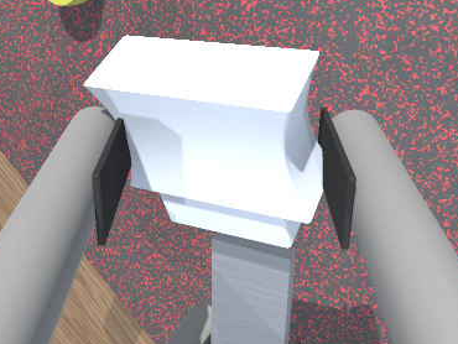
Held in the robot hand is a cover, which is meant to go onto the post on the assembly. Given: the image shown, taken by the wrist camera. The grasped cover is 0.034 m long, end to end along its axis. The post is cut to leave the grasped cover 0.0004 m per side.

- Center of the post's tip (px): (253, 244)
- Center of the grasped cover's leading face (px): (239, 211)
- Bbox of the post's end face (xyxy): [211, 229, 296, 259]
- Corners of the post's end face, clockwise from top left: (218, 229), (296, 249), (290, 259), (211, 238)
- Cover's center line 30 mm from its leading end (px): (203, 89)
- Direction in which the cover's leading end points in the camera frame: [0.21, 0.71, 0.67]
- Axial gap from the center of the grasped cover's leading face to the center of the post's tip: 10 mm
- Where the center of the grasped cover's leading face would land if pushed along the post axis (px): (237, 253)
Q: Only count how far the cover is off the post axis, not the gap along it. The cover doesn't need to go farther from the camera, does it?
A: Yes, it does.
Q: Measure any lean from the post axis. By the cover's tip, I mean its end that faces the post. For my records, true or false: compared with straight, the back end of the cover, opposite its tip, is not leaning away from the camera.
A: True
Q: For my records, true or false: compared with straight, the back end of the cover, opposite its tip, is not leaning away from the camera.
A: True
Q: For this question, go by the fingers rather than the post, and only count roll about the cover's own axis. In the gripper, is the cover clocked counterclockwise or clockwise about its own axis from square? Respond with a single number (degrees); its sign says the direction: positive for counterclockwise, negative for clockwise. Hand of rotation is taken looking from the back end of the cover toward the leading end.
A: -23
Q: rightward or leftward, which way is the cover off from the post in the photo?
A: leftward
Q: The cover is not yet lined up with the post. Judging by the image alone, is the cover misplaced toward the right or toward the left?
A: Toward the left
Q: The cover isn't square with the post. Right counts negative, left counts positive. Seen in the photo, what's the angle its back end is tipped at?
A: 12°
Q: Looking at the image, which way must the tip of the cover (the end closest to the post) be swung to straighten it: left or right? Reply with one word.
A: left
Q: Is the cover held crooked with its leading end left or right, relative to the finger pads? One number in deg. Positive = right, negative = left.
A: +12
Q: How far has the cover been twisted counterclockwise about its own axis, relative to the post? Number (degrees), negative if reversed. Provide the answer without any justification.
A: -2
